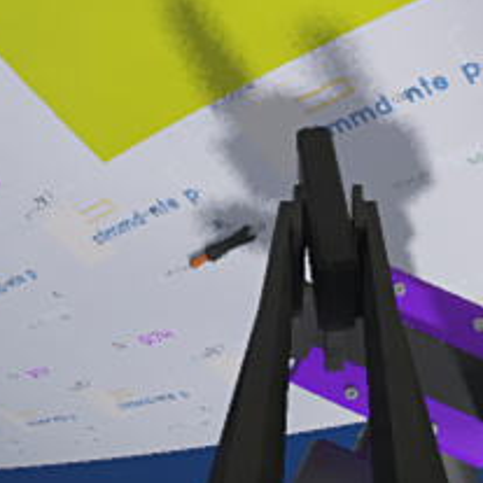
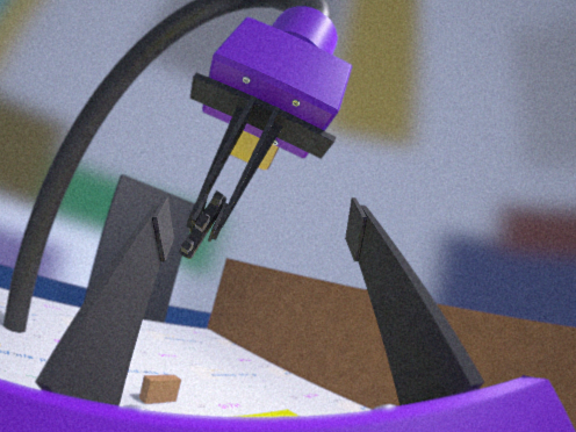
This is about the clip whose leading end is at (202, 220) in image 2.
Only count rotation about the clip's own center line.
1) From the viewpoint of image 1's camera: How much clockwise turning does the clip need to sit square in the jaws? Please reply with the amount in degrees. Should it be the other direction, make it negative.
7.4

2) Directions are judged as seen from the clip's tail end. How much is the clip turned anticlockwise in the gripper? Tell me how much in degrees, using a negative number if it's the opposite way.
7.4

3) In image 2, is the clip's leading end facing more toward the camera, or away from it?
toward

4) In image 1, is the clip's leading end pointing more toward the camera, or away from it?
away
